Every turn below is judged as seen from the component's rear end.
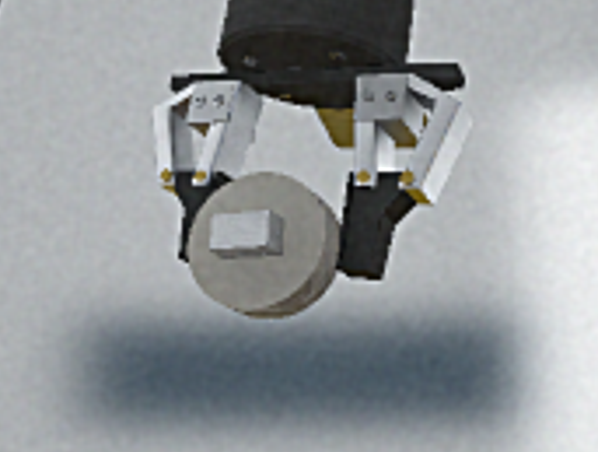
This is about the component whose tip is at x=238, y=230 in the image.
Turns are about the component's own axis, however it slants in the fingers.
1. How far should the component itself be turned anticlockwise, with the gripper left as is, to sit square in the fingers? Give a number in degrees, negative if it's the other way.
+6
